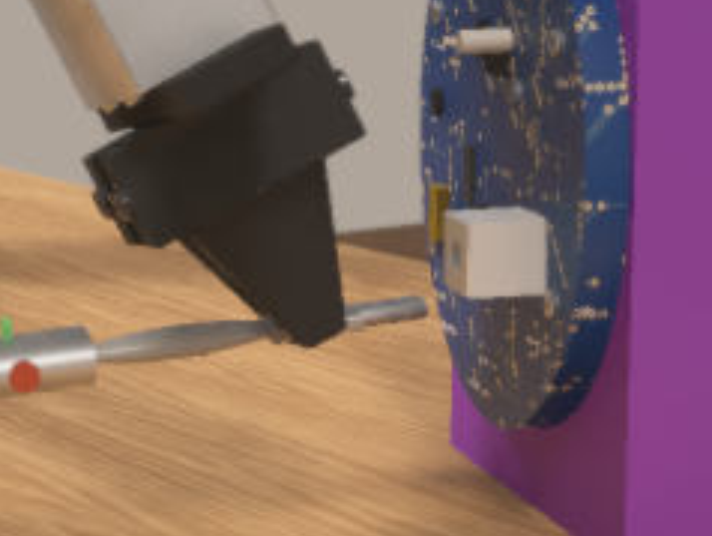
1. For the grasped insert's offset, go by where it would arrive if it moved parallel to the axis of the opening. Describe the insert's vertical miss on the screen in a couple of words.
Too far down
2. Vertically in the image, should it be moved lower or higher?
Higher
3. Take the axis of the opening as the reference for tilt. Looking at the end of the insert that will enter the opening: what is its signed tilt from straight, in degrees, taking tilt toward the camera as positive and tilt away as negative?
-5°
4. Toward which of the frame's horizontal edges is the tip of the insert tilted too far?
Toward the top edge
